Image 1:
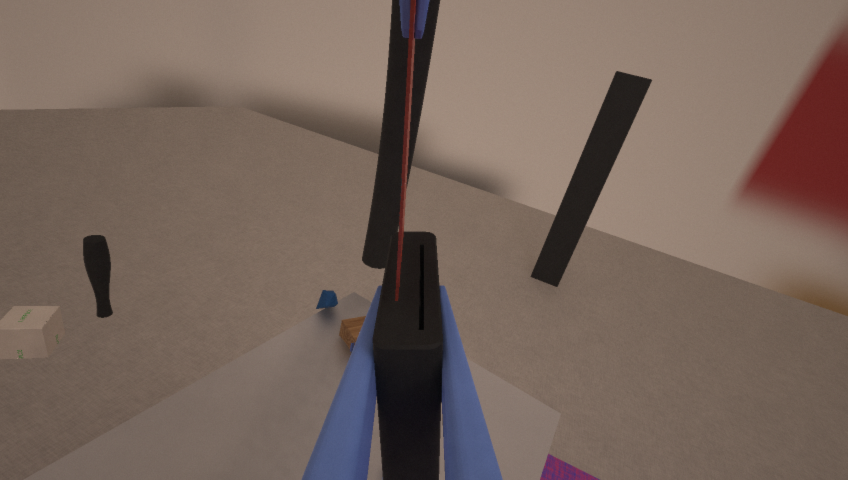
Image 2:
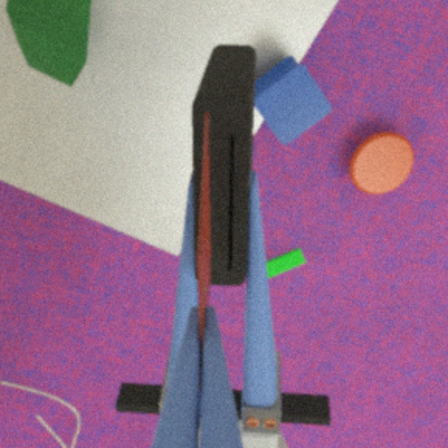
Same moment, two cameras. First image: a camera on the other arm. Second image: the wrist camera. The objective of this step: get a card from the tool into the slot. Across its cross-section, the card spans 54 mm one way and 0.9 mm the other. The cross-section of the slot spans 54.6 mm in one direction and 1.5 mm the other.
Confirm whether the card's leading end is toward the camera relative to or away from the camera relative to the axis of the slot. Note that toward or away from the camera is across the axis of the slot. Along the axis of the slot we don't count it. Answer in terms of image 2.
toward
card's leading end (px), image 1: (400, 258)
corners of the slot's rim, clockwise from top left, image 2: (229, 138), (234, 138), (231, 269), (228, 269)
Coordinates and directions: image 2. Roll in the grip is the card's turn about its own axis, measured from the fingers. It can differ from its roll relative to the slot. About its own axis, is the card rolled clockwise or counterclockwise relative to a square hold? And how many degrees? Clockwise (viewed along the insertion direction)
0°
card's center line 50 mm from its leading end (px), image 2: (205, 267)
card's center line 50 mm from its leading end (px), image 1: (408, 117)
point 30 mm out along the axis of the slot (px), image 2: (225, 251)
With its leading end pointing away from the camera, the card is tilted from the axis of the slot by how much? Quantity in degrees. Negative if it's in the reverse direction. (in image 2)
0
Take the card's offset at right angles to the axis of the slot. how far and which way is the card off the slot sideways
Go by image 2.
9.2 mm left
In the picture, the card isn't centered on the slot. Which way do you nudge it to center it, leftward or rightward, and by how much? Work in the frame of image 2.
Rightward, 9.2 mm
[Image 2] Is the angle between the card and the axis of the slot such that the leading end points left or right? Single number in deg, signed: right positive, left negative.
-4
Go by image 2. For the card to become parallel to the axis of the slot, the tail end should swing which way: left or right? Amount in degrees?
left, 4°
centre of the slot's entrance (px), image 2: (231, 207)
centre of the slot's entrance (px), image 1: (421, 279)
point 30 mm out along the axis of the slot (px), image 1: (421, 198)
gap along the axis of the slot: 3.2 mm
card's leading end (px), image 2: (208, 186)
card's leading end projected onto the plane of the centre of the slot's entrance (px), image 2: (208, 182)
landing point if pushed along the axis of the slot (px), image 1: (400, 265)
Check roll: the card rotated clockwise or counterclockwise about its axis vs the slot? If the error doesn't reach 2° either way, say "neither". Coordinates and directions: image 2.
neither
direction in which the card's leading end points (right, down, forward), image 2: [0.01, -0.51, 0.86]
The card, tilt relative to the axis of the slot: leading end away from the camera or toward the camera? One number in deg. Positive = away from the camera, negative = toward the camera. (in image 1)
1
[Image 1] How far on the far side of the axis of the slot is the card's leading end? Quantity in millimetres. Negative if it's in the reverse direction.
9.9
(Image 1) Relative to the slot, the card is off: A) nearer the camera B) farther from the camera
B
